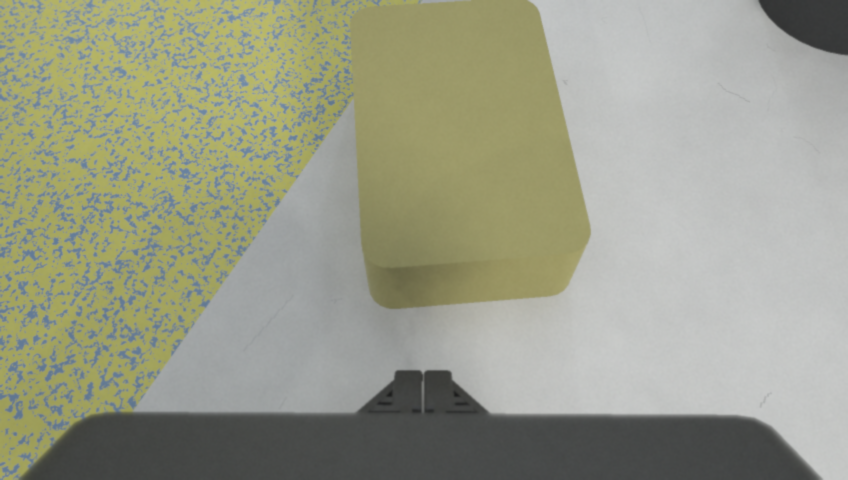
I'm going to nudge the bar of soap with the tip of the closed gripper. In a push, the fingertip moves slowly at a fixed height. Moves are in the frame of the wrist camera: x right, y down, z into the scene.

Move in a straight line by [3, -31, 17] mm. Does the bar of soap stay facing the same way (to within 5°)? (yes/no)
yes

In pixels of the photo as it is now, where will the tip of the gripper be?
[434, 249]
